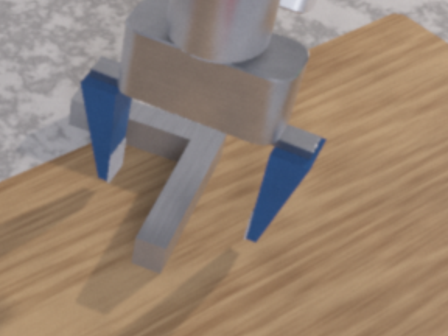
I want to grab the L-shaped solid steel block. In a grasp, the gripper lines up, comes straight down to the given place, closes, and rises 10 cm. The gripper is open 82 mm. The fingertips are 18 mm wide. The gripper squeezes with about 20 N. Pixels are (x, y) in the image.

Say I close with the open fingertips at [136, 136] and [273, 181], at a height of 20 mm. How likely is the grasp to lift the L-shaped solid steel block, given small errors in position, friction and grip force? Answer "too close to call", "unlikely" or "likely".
too close to call
